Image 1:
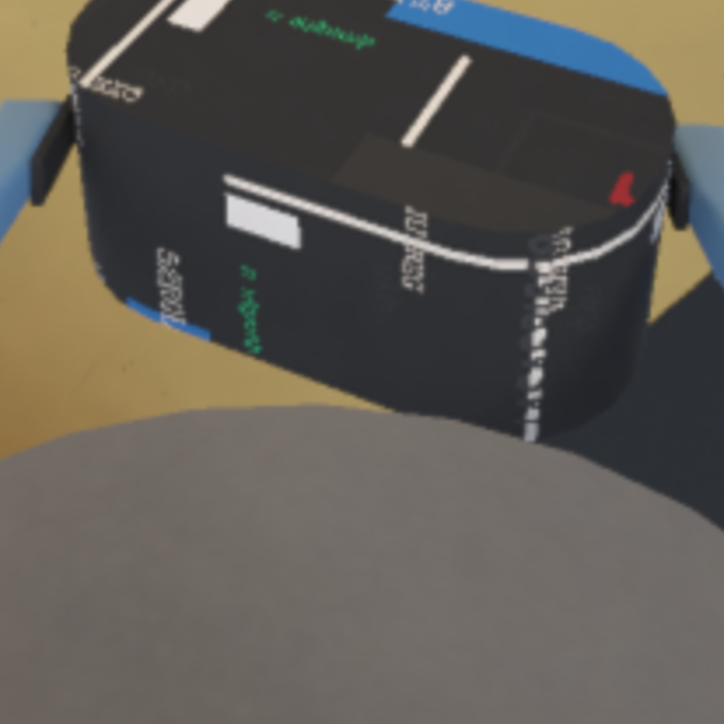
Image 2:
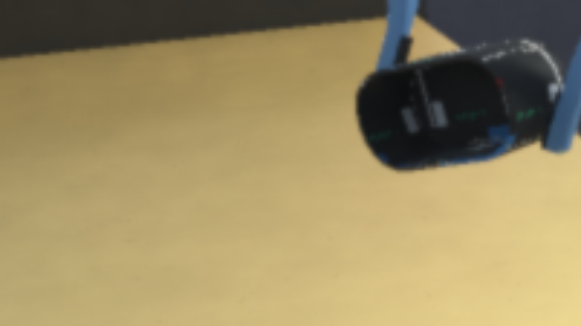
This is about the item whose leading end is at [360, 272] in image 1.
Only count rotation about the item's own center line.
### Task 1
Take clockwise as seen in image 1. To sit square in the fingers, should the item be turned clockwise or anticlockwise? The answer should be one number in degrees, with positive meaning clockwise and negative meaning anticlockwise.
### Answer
-24
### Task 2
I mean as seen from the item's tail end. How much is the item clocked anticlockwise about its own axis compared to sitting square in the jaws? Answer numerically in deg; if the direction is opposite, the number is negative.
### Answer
-24
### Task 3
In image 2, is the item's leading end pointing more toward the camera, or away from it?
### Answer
Toward
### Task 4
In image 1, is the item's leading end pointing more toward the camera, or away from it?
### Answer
Away
